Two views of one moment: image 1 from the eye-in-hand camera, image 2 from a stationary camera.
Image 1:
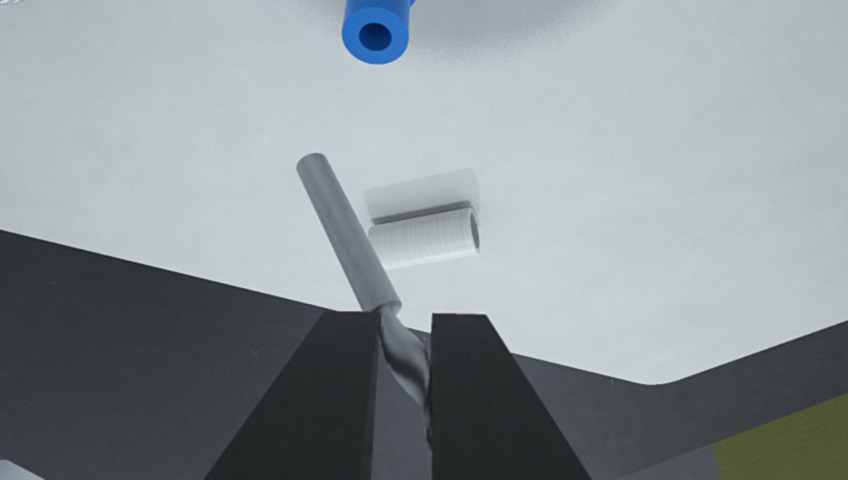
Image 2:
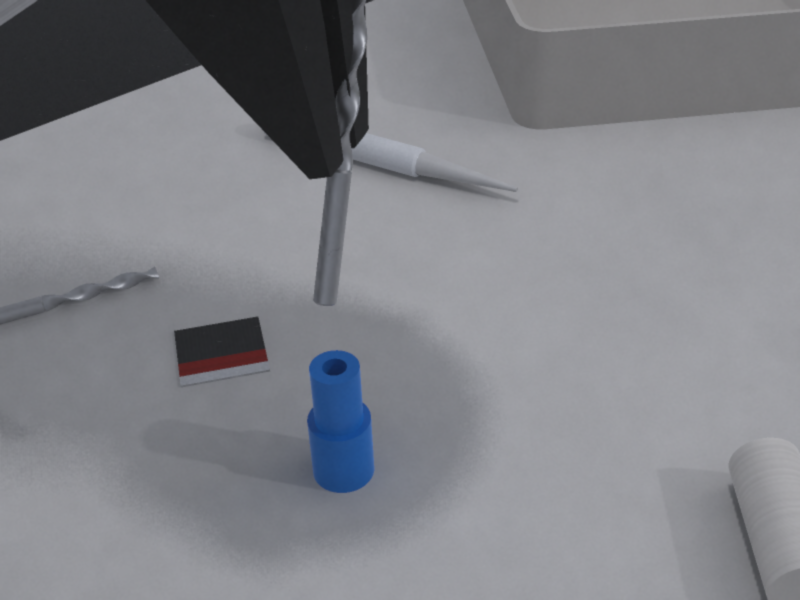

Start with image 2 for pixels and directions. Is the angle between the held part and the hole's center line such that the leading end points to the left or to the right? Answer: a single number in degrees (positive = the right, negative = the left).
-11
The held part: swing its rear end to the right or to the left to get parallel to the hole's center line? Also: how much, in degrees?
11° left
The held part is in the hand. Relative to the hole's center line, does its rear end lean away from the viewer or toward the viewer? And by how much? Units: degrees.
24° away
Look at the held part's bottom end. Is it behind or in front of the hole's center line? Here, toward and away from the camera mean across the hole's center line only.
in front
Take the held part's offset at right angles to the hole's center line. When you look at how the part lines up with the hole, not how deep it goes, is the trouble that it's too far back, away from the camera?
No
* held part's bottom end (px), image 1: (310, 162)
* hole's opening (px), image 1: (375, 37)
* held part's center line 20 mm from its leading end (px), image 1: (355, 253)
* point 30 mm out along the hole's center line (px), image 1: (365, 153)
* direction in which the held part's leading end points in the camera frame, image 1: [-0.44, -0.75, 0.50]
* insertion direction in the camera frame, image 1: [0.00, -0.83, 0.56]
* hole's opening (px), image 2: (334, 367)
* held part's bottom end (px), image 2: (324, 303)
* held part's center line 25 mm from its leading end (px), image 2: (336, 196)
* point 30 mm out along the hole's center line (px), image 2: (325, 273)
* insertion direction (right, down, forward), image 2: [0.03, 0.78, 0.63]
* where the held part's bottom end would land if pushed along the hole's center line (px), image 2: (333, 394)
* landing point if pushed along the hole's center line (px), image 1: (328, 52)
